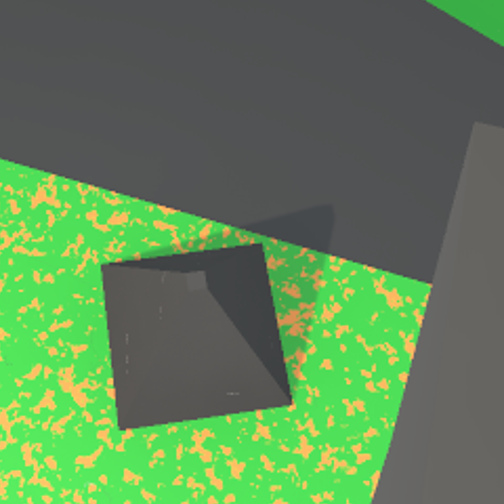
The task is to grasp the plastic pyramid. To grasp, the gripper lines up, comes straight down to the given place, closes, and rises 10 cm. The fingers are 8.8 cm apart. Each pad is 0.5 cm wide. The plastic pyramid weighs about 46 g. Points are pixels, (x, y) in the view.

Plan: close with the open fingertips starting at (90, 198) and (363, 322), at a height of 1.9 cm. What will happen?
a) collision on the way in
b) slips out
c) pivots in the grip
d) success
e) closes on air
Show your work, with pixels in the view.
Way in: clear.
The fingers overlap it by 1.1 cm from their tips.
They meet a corner or a slope.
That's too steep for friction to hold.
Answer: b
